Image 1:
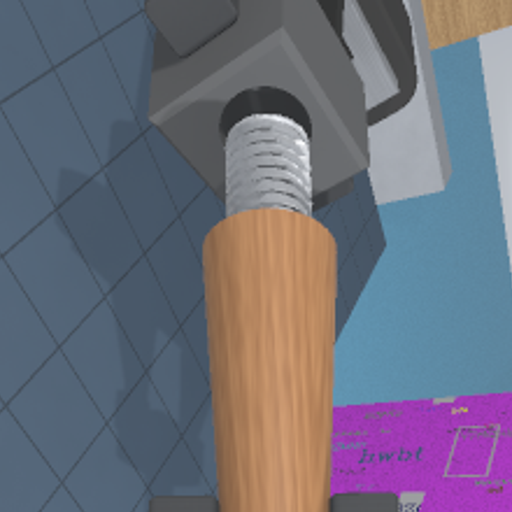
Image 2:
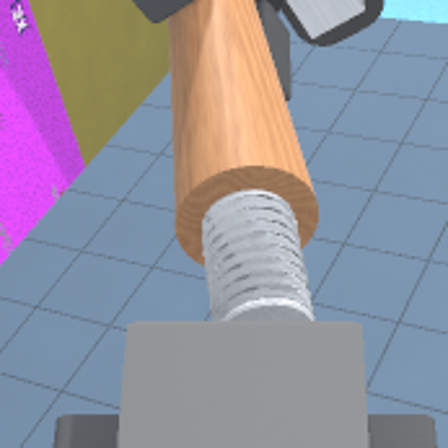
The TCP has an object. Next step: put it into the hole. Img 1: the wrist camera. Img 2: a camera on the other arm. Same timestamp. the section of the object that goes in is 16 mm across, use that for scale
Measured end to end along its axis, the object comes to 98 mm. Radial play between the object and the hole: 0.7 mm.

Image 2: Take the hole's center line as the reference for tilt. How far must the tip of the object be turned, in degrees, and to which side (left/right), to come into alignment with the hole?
8 degrees, left
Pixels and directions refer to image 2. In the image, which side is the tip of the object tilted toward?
Right
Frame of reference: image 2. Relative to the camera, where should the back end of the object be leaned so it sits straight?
Toward the camera
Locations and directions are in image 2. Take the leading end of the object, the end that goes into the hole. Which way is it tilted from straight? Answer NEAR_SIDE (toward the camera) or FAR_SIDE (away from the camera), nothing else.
NEAR_SIDE
